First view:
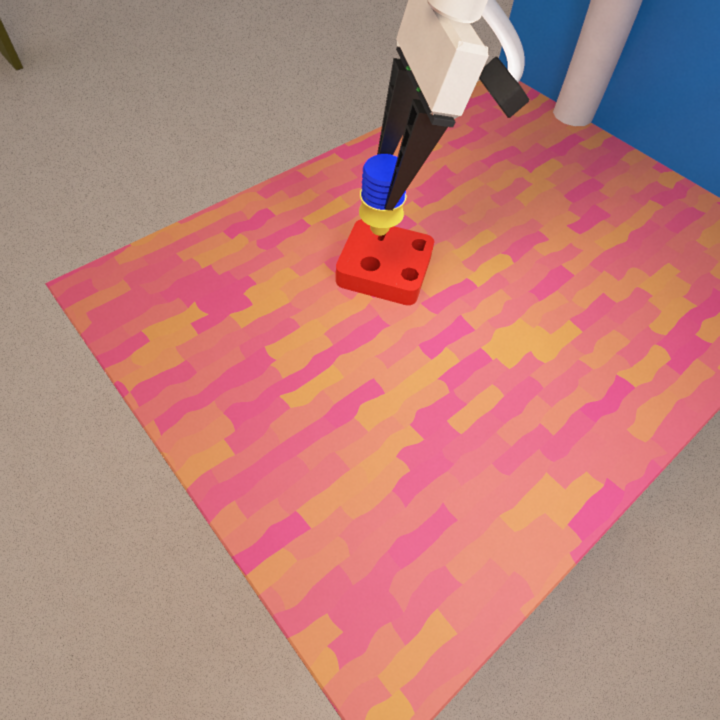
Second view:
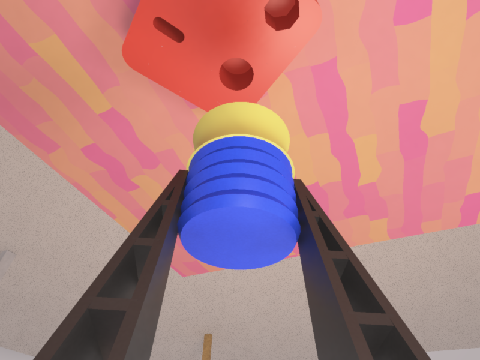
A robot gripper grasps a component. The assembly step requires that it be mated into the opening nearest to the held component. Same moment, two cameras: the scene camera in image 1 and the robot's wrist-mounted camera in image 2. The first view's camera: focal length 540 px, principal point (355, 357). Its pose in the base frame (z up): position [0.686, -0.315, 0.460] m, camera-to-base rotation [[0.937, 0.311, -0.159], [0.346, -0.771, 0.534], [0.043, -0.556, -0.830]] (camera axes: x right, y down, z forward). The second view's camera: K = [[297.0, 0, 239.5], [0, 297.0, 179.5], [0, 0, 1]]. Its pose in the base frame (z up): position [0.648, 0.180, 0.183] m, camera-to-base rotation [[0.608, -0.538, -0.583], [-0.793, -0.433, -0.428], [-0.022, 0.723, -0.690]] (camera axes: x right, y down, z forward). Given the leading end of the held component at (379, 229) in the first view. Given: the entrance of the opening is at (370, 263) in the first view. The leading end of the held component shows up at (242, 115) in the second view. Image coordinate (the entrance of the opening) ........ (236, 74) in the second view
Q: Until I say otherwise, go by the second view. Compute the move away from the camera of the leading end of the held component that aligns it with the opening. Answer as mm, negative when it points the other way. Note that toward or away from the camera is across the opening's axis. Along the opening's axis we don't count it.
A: 5.3
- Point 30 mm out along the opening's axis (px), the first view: (372, 245)
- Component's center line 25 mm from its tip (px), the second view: (241, 144)
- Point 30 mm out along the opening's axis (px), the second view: (234, 97)
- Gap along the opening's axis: 57.6 mm
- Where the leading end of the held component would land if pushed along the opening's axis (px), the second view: (243, 68)
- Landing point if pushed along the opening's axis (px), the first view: (375, 266)
